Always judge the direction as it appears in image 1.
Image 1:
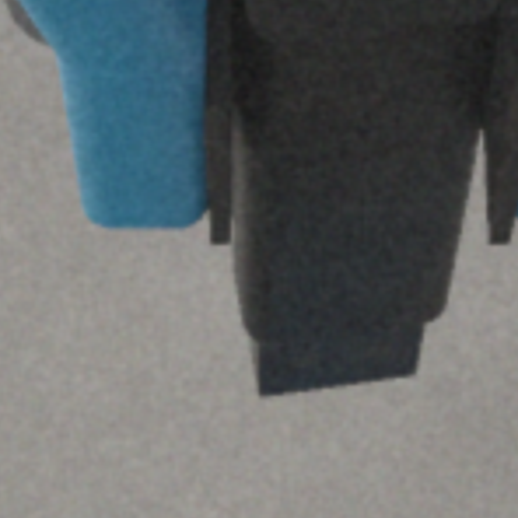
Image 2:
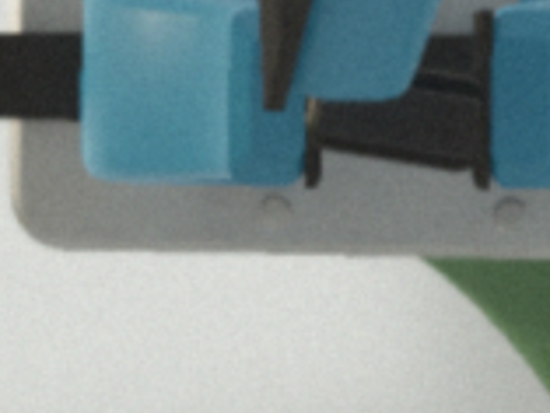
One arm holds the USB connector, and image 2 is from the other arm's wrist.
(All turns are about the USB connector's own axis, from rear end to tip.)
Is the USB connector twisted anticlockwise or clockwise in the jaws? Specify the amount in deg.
9° anticlockwise
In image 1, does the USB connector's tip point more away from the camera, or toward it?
away
